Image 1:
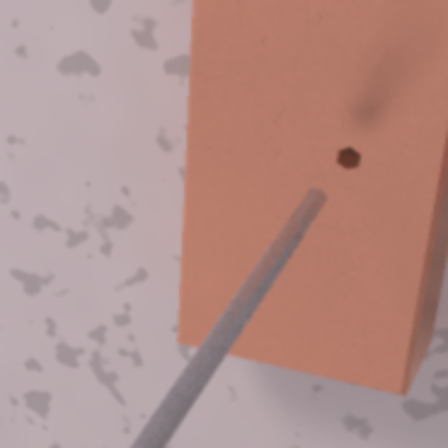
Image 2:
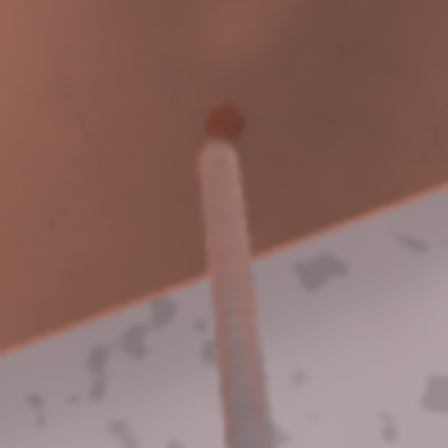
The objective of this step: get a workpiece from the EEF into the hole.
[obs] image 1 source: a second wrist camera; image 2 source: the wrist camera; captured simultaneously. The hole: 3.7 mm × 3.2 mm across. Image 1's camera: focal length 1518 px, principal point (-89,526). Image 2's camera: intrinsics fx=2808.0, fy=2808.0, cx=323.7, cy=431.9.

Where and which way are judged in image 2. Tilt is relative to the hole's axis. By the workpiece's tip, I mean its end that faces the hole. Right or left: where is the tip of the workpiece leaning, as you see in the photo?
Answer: left
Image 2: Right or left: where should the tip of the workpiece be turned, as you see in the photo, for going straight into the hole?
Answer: right
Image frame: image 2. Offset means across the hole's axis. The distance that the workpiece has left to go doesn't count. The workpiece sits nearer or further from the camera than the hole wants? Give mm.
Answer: Nearer, 1.0 mm.
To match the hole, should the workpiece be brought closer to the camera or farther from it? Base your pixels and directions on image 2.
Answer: Farther
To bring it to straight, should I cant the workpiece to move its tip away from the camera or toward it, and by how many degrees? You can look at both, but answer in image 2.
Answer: Tip toward the camera, 2°
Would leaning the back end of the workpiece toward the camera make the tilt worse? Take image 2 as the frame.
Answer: Yes
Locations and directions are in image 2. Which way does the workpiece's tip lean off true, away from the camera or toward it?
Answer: Away
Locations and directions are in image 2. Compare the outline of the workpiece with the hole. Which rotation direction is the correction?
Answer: Counterclockwise
